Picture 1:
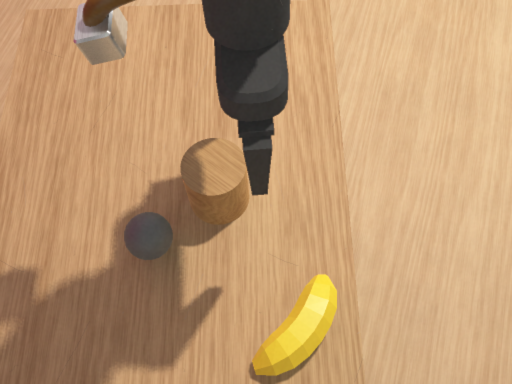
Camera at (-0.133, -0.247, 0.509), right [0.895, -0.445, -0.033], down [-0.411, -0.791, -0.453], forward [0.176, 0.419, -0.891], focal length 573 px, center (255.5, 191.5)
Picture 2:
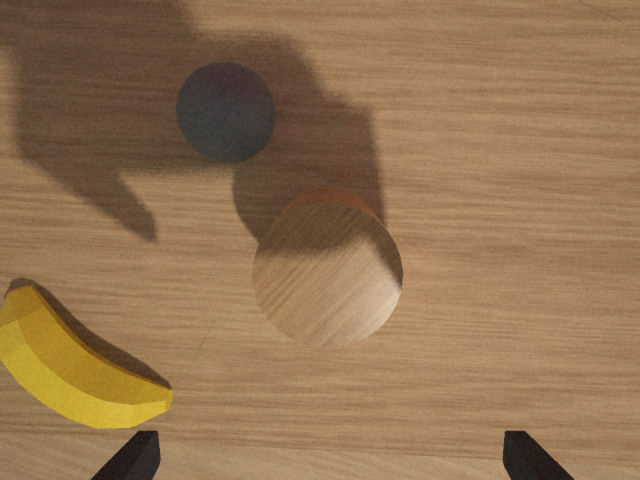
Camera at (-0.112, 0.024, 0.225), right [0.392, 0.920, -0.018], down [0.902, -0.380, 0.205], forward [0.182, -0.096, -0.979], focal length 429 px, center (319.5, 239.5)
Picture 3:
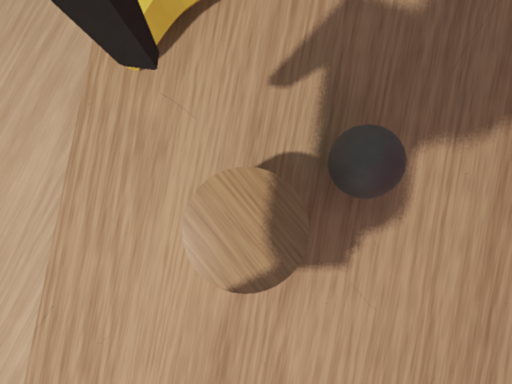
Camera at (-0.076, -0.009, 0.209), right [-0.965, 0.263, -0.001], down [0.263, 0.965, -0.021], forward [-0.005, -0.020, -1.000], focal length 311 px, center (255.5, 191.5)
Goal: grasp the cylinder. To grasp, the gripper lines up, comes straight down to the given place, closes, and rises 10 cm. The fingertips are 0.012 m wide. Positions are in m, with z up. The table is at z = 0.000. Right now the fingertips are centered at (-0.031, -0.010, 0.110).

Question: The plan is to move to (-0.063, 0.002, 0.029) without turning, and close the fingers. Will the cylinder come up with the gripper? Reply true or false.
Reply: true

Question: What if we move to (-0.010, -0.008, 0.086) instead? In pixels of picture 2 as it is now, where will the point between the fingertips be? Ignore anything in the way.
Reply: (357, 444)

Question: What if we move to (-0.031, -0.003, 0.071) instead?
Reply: (346, 371)

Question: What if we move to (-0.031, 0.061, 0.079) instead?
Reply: (511, 321)

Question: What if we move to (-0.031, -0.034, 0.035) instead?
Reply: (283, 356)
